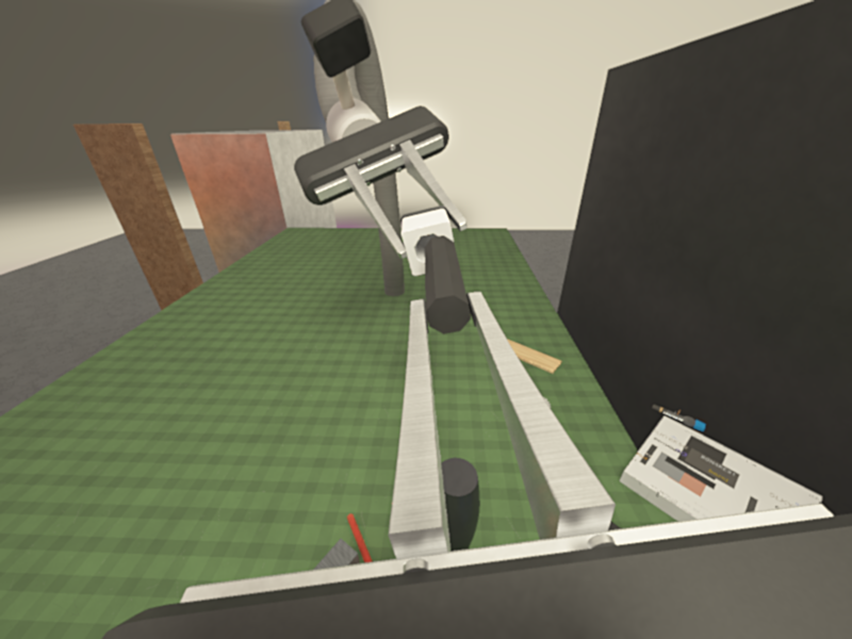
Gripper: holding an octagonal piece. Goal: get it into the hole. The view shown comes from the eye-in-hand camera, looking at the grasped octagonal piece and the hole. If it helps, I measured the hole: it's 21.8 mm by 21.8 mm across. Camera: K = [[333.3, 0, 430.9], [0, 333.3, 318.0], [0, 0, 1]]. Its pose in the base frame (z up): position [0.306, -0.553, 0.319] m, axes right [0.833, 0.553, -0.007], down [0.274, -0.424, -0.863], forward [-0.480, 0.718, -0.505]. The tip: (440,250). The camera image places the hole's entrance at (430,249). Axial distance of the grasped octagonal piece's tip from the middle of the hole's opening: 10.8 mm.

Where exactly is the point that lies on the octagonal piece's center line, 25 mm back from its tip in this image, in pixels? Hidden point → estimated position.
(442,264)

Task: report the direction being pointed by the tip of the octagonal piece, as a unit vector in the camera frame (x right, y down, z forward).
[-0.02, -0.54, 0.84]

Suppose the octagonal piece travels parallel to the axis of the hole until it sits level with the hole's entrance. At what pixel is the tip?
(439,245)

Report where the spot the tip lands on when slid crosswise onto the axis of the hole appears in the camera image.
(431,255)

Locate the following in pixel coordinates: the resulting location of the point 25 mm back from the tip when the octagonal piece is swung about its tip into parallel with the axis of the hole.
(443,264)

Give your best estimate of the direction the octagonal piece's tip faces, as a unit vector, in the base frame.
[-0.57, 0.82, 0.04]

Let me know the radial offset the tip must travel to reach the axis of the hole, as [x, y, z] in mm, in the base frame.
[-5.0, -3.7, -3.1]

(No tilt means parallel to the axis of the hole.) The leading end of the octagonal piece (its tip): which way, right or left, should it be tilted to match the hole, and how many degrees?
Left, 2.2°

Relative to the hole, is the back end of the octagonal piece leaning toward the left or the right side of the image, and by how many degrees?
Toward the left side, 2.2 degrees

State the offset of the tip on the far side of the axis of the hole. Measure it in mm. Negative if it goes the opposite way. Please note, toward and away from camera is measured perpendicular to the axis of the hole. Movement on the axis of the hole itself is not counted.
-1.9

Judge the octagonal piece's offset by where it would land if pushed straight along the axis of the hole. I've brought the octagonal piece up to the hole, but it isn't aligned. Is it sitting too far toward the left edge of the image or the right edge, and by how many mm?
The right edge, 6.7 mm
